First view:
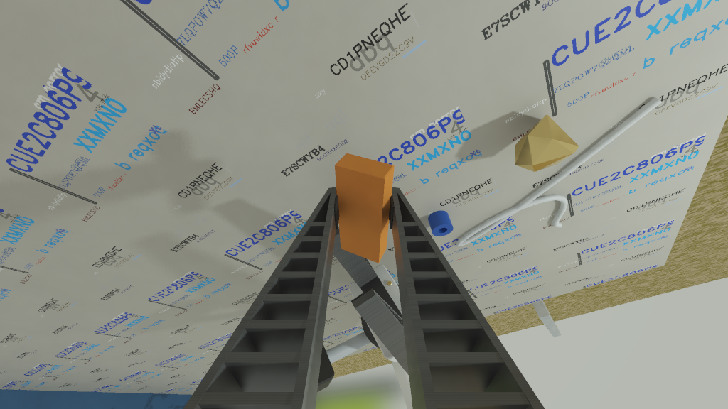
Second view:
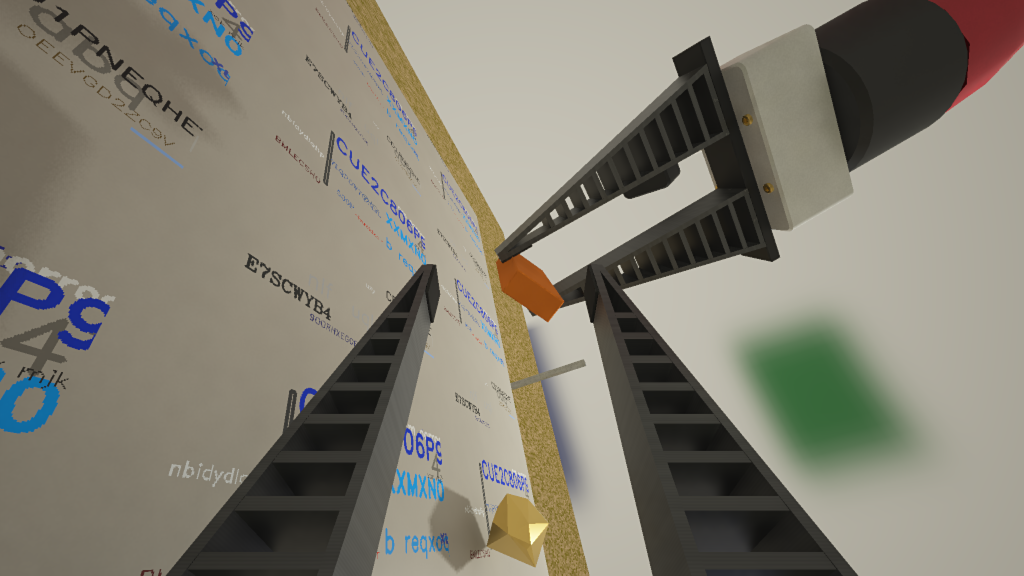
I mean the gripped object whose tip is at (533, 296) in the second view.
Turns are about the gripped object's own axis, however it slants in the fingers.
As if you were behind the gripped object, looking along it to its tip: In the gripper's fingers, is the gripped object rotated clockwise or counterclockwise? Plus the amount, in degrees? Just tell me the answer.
25° clockwise

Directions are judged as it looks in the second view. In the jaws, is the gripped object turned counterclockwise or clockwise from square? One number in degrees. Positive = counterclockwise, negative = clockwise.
25

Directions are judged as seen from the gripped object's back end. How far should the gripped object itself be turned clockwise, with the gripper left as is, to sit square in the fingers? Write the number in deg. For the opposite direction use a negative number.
-25

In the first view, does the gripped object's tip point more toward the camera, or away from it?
away
